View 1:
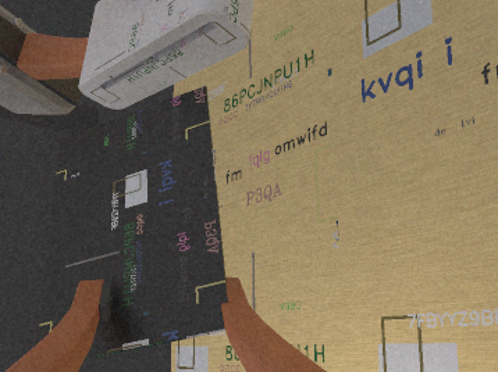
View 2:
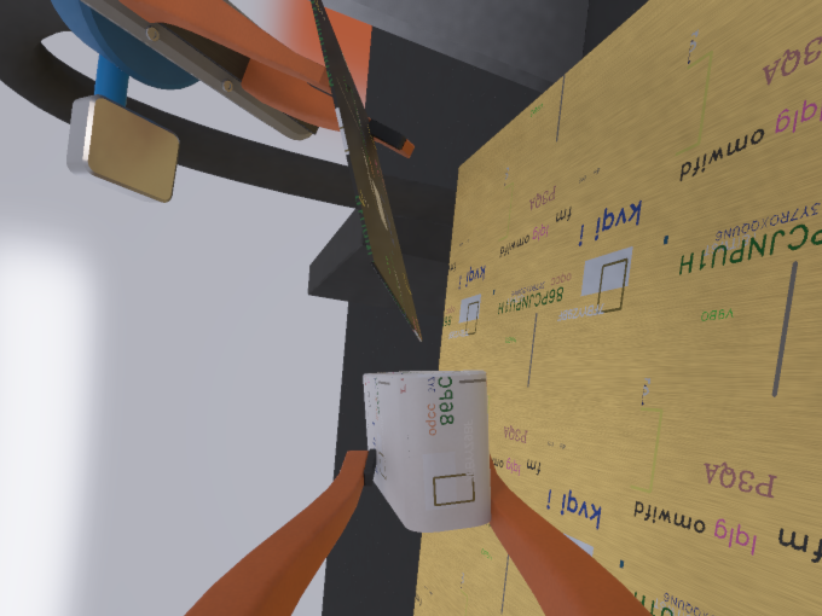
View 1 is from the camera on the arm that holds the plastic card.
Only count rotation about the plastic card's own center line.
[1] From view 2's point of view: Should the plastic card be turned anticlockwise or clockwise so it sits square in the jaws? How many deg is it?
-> Anticlockwise, 23°
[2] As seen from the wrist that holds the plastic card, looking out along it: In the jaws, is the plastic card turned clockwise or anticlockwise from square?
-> Anticlockwise
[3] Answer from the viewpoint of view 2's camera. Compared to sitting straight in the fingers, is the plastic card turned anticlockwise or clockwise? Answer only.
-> Clockwise
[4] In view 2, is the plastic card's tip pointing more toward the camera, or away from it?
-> Toward
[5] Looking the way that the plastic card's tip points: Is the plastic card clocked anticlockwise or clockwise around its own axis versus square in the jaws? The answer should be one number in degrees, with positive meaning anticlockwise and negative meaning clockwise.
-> 23
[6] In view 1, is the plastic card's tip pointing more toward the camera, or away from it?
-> Away
